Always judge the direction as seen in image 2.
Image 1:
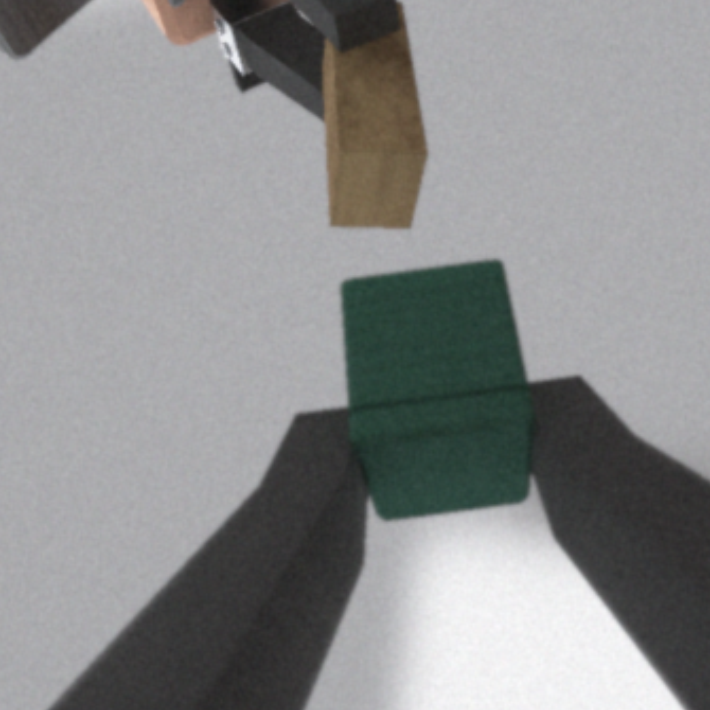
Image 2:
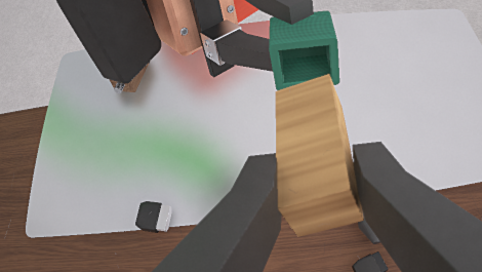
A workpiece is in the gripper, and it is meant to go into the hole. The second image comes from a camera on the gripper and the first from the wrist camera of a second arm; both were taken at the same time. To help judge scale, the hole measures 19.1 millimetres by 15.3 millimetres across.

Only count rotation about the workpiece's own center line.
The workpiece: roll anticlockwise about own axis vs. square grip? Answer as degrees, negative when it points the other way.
14
